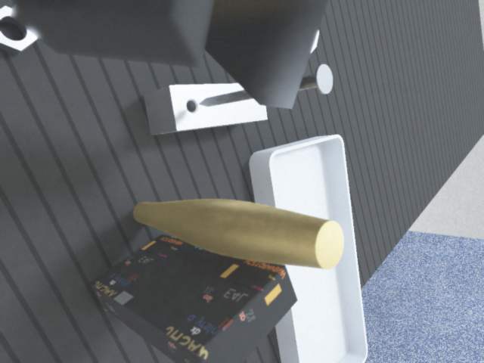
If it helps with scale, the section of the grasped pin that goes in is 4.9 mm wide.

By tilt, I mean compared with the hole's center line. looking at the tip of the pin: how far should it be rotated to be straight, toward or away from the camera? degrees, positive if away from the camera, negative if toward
+2°
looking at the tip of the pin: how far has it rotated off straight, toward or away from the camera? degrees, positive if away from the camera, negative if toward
-2°
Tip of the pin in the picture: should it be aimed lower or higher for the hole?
lower
